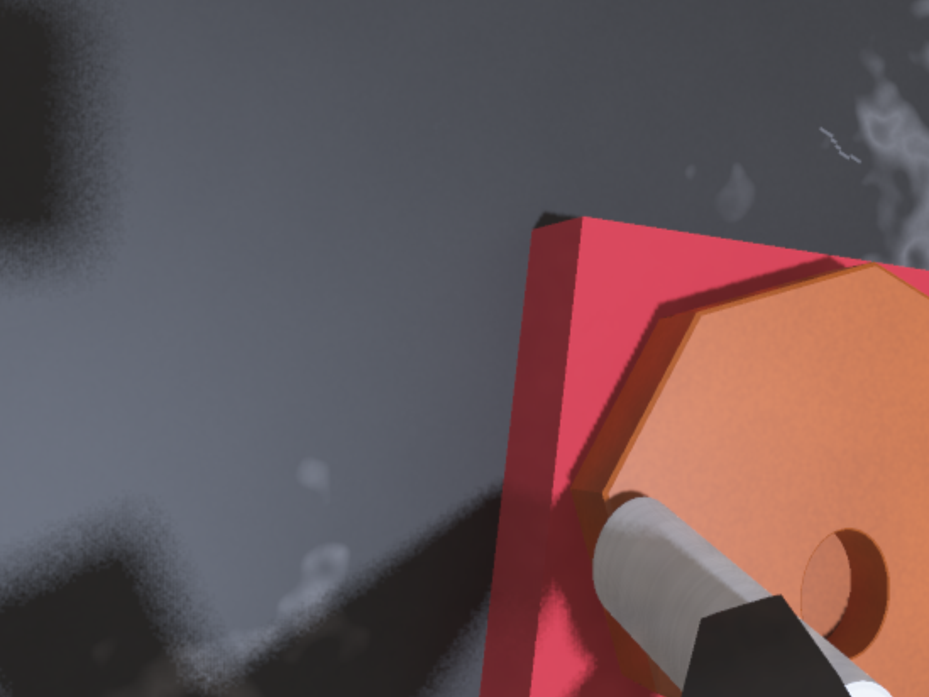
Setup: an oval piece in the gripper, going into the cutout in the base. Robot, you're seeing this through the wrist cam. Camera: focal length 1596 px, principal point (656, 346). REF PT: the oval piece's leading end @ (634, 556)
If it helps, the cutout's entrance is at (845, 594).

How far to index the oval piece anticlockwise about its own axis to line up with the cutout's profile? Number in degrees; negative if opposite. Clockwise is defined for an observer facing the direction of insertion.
-4

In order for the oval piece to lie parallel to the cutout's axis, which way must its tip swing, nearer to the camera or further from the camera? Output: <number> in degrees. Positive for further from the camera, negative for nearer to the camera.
8

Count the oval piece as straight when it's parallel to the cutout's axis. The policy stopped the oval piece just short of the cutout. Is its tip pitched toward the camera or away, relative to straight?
Its tip is pitched toward the camera.

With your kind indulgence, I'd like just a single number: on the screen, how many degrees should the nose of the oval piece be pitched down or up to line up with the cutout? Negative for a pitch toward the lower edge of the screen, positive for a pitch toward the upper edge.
-14°

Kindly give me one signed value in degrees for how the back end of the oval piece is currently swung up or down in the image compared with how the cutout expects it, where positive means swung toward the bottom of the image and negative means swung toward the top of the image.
+14°

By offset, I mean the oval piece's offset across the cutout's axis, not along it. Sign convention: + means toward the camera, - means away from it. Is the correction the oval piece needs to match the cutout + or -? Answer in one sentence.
The correction is -.

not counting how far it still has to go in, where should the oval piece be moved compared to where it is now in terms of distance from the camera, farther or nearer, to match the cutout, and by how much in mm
farther, 27.6 mm

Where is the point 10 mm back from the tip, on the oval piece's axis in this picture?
(668, 588)

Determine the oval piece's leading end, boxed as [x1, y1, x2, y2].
[595, 500, 673, 612]

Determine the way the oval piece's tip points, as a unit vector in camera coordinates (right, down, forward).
[-0.37, -0.22, 0.90]

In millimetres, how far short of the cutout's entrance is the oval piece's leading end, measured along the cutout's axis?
2.4 mm

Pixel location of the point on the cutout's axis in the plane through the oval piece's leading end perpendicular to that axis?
(854, 596)

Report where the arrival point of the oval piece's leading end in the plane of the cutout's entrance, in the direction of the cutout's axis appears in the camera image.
(628, 555)

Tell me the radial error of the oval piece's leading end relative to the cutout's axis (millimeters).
27.6
